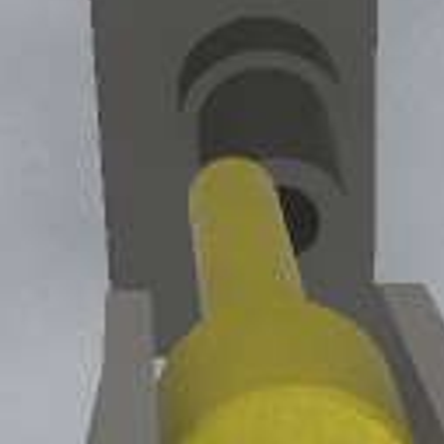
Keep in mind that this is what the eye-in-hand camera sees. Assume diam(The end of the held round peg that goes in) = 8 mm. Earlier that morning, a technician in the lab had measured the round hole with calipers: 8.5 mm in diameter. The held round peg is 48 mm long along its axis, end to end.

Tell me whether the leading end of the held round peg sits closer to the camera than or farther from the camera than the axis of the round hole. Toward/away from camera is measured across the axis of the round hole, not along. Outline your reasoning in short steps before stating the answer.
Tip at [232, 199], round hole at [276, 223]
Gap along the axis ≈ 7.1 mm
Pushed straight in, it lands at [229, 159]
Its miss has a component of 68.0 px closer to the camera
Scale that way ≈ 9.09 px/mm
Offset = 68.0 / 9.09 = 7.5 mm
So: Closer
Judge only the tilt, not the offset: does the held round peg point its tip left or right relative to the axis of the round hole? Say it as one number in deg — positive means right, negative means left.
-3
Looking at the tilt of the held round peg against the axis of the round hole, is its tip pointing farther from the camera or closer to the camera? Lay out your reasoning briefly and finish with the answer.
Tip at [232, 199]
30 mm back along its center line: [264, 363]
If it were straight, that would be at [250, 419]
The difference has a component of 51.2 px closer to the camera
At about 11.55 px/mm, that's 51.2 / 11.55 = 4.4 mm
Its tail end leans asin(4.4 / 30) = 8° that way, so its tip points farther from the camera
So: Farther
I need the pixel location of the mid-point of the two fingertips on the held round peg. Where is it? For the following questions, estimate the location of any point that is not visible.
[258, 338]
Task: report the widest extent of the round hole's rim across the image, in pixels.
88
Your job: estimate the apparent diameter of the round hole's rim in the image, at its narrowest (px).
75
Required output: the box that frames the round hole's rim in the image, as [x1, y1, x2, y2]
[232, 185, 320, 261]
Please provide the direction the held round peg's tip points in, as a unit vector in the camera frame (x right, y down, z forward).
[-0.01, -0.22, 0.98]
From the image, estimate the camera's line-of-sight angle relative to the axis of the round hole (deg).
32
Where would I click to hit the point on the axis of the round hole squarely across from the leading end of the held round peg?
[281, 265]
